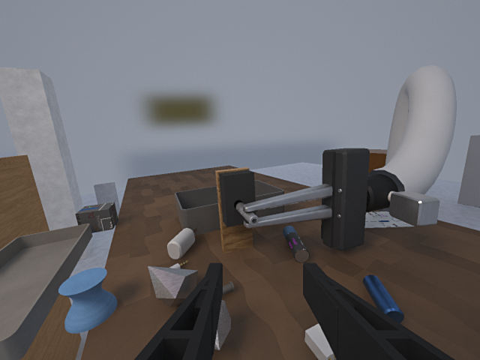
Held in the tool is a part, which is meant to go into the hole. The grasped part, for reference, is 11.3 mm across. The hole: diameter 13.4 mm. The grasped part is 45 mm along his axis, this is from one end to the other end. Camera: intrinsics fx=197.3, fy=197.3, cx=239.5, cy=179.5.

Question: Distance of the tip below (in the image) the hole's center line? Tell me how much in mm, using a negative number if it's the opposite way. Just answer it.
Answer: 0
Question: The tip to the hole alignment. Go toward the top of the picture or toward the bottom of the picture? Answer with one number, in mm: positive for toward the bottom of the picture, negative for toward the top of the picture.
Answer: 0
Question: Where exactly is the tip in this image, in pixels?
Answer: (240, 206)
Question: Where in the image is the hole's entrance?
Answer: (238, 204)
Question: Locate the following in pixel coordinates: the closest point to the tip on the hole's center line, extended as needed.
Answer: (240, 206)
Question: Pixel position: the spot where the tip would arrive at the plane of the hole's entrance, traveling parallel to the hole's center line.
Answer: (238, 204)
